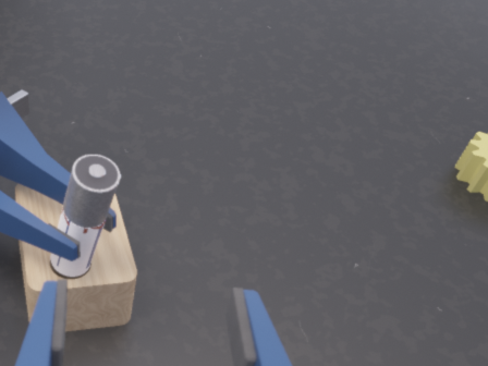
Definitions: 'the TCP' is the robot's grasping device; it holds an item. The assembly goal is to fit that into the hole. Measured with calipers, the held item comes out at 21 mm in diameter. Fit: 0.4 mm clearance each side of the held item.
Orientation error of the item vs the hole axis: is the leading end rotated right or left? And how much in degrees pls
left, 8°

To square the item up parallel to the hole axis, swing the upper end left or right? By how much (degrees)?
left, 8°

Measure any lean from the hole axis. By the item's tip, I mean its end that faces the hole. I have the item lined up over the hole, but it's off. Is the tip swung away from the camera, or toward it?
Away from the camera.

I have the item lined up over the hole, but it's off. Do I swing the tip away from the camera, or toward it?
Toward the camera.

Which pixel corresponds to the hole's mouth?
(70, 263)

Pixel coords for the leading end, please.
(70, 259)

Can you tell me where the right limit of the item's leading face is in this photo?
(90, 261)

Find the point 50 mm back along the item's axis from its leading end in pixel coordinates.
(88, 200)

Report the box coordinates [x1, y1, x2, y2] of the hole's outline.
[49, 247, 91, 279]

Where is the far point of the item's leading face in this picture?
(71, 242)

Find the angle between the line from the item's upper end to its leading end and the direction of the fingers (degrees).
106°

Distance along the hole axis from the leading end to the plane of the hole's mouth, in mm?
2.8 mm

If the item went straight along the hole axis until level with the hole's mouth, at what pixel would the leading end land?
(70, 263)

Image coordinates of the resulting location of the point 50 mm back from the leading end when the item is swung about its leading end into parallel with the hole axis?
(72, 189)
